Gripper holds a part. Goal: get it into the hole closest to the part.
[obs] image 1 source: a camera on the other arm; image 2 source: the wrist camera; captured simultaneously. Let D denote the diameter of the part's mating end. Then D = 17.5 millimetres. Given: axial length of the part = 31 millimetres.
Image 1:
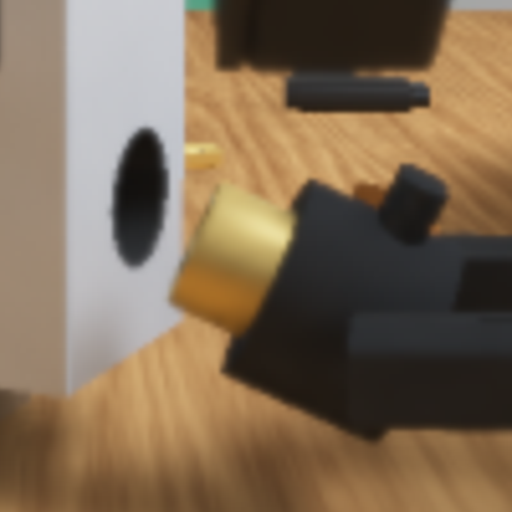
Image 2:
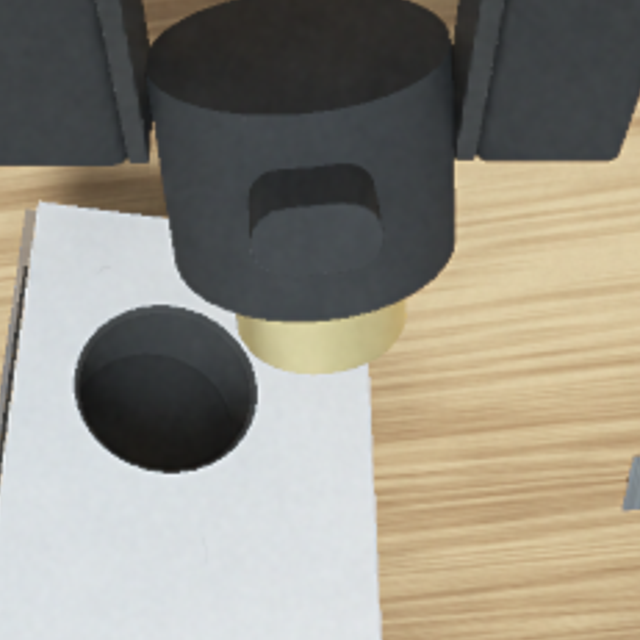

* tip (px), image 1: [192, 241]
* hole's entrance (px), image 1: [140, 198]
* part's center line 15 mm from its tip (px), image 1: [298, 290]
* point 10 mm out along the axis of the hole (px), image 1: [207, 204]
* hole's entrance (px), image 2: [167, 385]
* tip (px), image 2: [322, 324]
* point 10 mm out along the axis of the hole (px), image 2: [183, 341]
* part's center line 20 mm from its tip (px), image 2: [307, 154]
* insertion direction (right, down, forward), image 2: [-0.26, 0.58, 0.77]
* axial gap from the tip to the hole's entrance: 13 mm
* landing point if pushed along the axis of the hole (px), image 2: [291, 382]
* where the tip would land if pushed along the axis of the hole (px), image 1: [99, 231]
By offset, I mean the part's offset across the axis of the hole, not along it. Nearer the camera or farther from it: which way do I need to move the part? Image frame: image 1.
Farther from it.
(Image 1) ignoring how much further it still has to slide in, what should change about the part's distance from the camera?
make it farther
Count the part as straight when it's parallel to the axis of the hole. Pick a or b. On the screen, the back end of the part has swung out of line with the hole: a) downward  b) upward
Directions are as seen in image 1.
a
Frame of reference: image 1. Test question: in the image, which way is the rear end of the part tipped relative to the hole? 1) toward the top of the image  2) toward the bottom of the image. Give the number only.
2
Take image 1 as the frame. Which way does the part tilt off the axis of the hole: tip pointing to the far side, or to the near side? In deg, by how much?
24.0° to the near side
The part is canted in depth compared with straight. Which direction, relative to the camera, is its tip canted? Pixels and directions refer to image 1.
Toward the camera
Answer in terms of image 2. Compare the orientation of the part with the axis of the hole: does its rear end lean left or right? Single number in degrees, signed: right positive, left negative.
-25.0
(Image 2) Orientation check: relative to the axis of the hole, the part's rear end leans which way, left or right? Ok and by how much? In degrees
25.0° left
